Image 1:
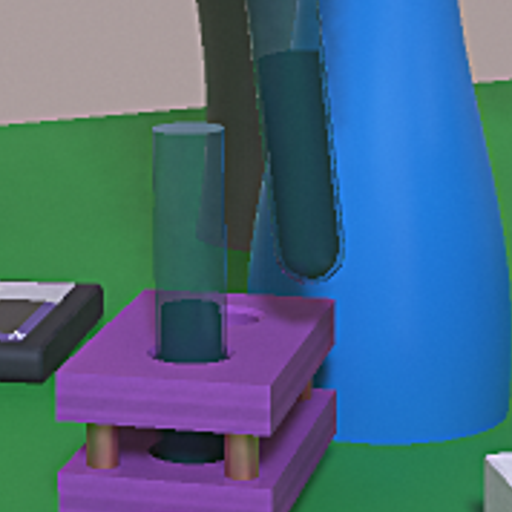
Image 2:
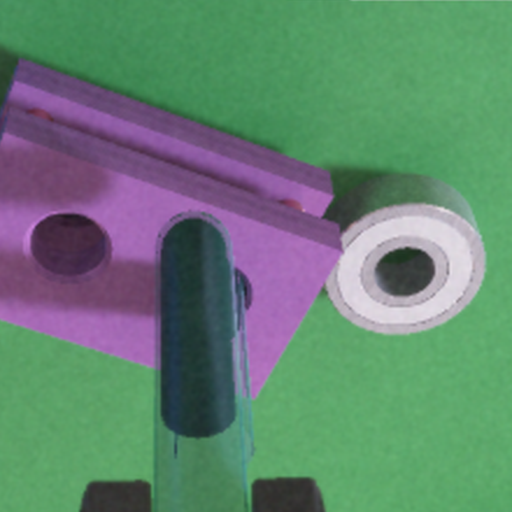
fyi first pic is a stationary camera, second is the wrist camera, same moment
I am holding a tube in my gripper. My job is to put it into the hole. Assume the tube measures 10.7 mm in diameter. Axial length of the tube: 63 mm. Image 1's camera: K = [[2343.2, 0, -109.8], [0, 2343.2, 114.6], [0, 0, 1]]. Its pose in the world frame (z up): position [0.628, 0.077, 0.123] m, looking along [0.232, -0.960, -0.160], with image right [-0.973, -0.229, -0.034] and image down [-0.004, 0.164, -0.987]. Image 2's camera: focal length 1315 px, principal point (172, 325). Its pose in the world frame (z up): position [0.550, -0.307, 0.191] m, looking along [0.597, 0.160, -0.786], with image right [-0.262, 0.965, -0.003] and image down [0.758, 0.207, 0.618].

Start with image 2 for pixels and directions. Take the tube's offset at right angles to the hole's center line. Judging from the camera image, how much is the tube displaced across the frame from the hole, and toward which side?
18.0 mm toward the right
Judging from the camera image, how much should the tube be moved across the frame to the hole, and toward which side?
18.0 mm toward the left
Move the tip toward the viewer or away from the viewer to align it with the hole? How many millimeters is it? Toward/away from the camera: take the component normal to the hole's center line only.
11.7 mm away
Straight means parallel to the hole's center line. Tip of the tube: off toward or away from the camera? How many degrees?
Toward, 6°
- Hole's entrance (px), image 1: (224, 315)
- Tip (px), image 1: (313, 282)
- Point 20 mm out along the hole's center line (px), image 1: (222, 193)
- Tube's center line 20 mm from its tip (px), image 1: (299, 155)
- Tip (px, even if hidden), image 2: (193, 225)
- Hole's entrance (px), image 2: (67, 248)
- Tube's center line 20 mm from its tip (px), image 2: (195, 324)
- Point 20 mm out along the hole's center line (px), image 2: (58, 330)
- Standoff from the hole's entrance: 9.5 mm
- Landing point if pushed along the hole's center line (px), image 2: (192, 188)
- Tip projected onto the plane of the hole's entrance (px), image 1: (313, 342)
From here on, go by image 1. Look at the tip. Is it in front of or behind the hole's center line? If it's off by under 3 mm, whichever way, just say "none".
In front
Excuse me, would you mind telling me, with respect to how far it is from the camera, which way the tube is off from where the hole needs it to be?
Too near the camera
